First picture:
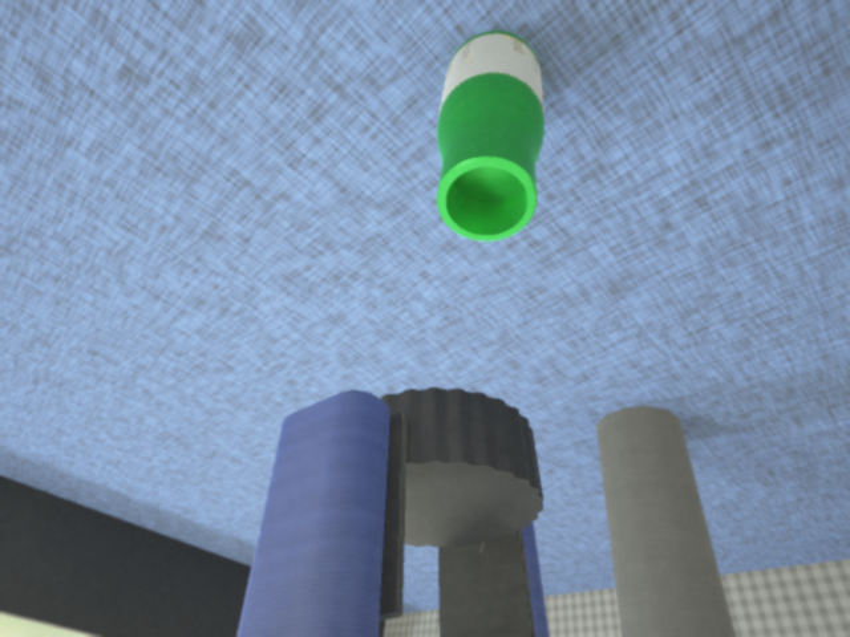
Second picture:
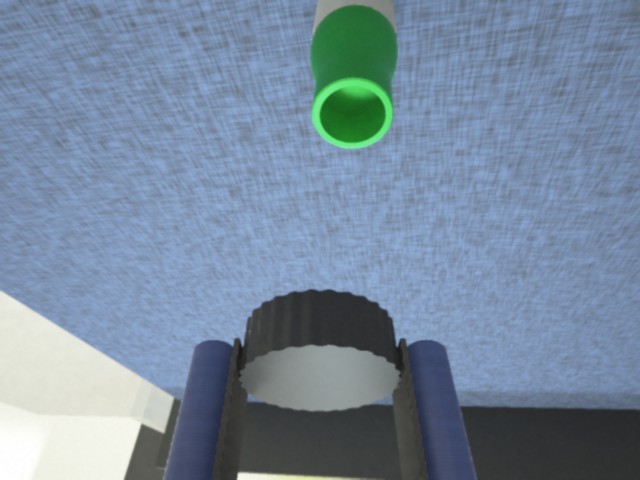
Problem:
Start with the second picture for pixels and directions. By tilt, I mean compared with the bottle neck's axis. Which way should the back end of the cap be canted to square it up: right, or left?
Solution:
It should be canted left.
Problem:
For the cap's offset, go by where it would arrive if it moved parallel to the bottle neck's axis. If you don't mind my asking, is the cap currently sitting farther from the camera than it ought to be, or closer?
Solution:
farther
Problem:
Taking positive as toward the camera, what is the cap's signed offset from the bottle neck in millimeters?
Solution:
-3.9 mm
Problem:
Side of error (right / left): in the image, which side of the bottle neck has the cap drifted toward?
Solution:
Left
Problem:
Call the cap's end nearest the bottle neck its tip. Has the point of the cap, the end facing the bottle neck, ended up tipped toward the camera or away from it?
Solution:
Away from it
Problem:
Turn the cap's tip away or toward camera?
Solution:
toward
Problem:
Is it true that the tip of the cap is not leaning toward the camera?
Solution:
Yes
